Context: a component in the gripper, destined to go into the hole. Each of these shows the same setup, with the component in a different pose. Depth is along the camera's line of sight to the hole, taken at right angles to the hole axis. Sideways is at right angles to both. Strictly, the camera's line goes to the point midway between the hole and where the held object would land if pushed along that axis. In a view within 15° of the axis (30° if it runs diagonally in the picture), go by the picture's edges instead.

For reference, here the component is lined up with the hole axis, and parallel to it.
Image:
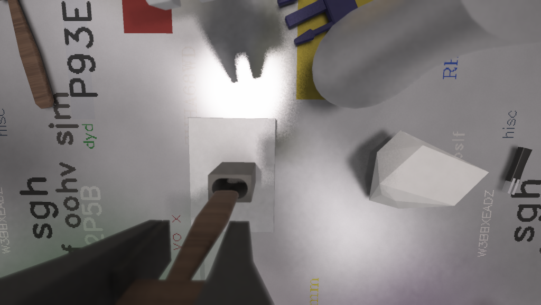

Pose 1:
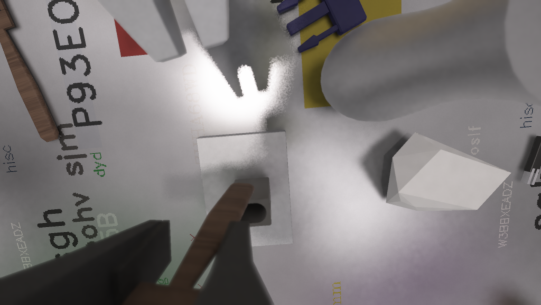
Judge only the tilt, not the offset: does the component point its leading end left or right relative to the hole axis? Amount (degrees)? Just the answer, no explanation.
6° right
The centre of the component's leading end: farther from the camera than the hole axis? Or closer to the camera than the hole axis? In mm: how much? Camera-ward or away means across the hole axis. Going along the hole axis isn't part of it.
17 mm closer
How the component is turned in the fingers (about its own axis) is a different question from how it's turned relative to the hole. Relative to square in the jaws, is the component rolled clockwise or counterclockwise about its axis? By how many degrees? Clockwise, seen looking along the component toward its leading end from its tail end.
2° clockwise

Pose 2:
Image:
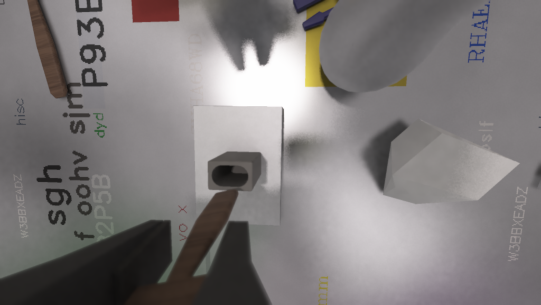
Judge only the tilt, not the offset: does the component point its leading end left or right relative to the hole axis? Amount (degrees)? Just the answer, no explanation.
5° left
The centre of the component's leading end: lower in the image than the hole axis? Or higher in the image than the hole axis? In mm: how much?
8 mm lower
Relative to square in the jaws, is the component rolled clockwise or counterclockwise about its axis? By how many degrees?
12° counterclockwise

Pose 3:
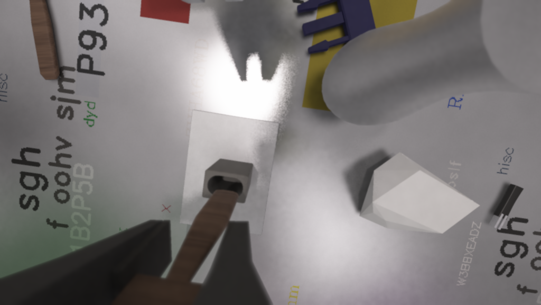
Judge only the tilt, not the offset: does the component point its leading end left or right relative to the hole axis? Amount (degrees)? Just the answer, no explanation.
0°
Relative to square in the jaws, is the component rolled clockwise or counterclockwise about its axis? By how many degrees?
8° clockwise

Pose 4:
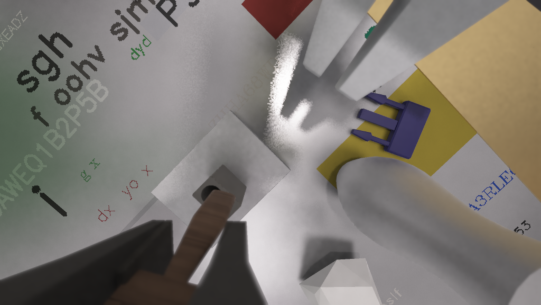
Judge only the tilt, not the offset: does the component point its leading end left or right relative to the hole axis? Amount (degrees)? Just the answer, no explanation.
0°
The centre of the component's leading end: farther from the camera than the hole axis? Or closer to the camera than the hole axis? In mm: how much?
9 mm closer
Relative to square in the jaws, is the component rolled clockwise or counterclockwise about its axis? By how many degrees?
15° clockwise
